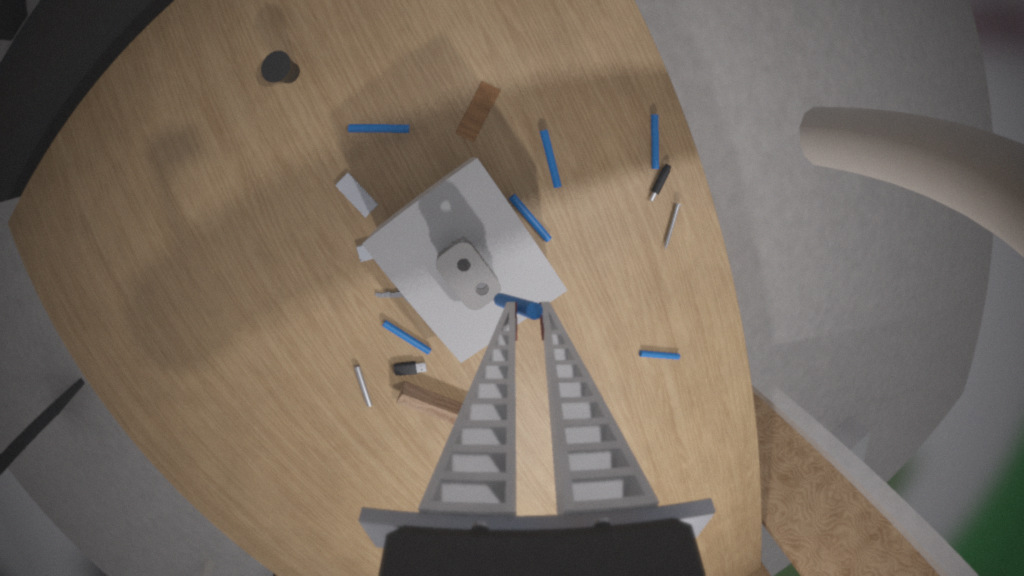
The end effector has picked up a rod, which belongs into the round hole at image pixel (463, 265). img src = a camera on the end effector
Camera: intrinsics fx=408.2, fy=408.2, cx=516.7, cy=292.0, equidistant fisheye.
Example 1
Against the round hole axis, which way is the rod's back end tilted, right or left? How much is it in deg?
12° right
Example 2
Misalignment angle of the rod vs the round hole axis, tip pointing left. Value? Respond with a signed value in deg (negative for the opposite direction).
+12
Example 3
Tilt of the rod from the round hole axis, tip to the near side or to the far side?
far side
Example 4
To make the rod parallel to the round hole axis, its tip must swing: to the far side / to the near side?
near side
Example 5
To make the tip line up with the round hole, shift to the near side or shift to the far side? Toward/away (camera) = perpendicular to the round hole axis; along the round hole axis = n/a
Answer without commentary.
near side
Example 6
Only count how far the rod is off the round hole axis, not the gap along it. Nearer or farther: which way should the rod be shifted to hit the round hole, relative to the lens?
Nearer
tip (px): x=500, y=299
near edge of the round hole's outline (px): x=462, y=258
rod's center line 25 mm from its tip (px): x=511, y=303
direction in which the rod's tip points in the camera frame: [-0.31, -0.07, 0.95]
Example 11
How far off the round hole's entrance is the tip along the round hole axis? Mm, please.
Unclear at this size: about 70 to 106 mm. A closer look would help.
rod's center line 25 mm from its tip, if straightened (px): x=505, y=314
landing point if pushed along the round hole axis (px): x=488, y=264
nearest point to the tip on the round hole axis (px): x=468, y=300
